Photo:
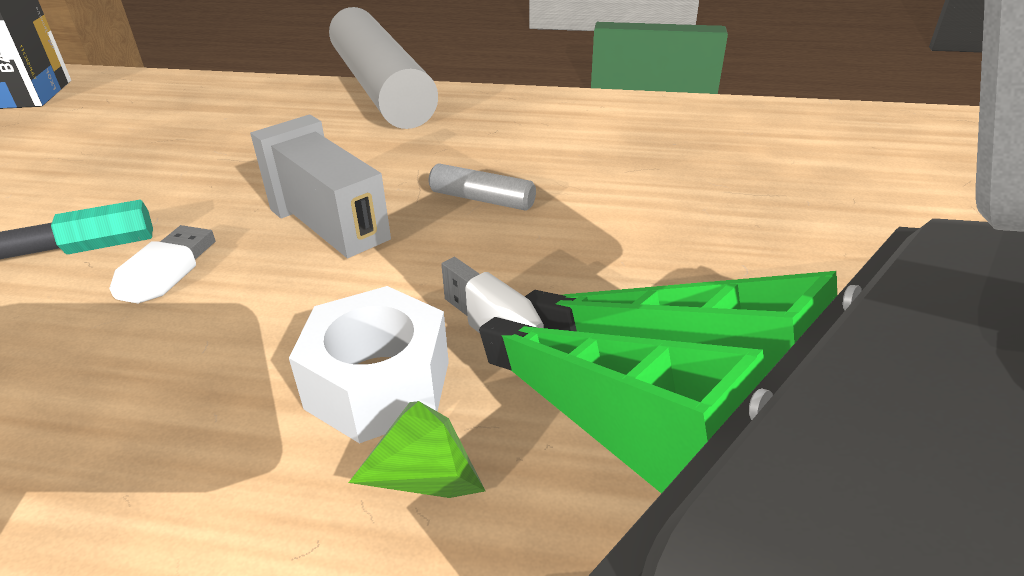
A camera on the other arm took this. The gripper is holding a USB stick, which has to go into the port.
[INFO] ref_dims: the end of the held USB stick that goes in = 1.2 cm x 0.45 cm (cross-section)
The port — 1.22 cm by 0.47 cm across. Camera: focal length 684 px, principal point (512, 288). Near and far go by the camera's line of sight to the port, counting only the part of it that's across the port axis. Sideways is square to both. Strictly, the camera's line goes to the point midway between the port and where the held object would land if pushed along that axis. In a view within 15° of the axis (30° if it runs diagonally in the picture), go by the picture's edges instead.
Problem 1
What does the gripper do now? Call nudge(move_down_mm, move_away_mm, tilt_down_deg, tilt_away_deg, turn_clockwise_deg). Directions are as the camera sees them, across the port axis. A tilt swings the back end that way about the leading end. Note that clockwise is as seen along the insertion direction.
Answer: nudge(0.0, 0.0, 0, 0, 0)
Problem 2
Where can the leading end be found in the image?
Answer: (449, 277)
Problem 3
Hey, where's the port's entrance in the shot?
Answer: (364, 216)
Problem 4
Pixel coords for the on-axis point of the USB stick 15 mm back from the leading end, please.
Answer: (485, 304)
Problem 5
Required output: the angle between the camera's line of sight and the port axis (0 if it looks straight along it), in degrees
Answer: 39
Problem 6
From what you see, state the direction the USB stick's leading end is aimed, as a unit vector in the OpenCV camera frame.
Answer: [-0.66, -0.45, 0.60]
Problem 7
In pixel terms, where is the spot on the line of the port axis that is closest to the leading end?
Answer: (449, 278)
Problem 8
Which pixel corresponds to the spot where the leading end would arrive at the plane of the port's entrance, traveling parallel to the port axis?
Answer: (364, 216)
